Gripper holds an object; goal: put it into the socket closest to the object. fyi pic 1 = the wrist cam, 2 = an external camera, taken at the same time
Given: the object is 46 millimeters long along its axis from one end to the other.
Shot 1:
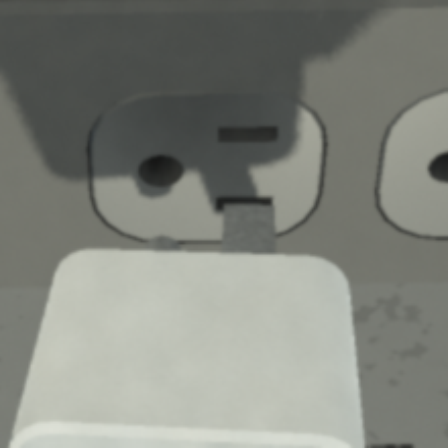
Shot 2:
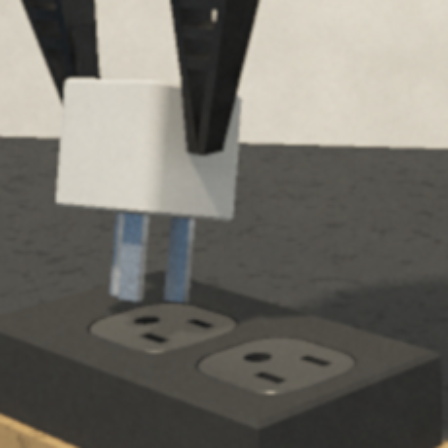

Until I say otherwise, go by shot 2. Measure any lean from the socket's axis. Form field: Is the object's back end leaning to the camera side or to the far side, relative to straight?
The back end leans 14° to the far side.
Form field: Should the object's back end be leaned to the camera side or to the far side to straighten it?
The back end should be leaned 14° to the camera side.
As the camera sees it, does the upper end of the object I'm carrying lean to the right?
Yes
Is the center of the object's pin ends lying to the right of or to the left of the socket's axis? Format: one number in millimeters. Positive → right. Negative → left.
-5.0
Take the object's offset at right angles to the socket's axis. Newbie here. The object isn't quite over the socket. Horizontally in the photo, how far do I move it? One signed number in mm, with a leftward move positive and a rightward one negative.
-5.0 mm
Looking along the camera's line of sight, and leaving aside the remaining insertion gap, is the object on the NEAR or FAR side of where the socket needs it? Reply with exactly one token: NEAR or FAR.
NEAR
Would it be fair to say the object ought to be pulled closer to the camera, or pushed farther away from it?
pushed
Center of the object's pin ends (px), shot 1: [209, 250]
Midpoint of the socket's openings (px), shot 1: [206, 170]
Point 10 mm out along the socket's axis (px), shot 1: [210, 231]
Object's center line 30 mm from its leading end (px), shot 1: [196, 422]
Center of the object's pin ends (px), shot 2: [137, 299]
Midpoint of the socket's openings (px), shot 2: [163, 325]
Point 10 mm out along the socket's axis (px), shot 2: [160, 283]
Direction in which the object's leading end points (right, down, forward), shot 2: [-0.09, 0.99, 0.05]
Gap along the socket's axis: 7.7 mm
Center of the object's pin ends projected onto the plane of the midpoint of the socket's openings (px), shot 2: [140, 333]
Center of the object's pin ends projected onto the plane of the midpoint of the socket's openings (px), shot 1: [206, 203]
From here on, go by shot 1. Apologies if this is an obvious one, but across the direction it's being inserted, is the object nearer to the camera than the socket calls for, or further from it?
further
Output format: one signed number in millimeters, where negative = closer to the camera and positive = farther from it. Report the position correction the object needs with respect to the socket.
-6.2
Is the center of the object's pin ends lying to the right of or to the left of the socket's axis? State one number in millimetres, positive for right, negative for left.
-0.4
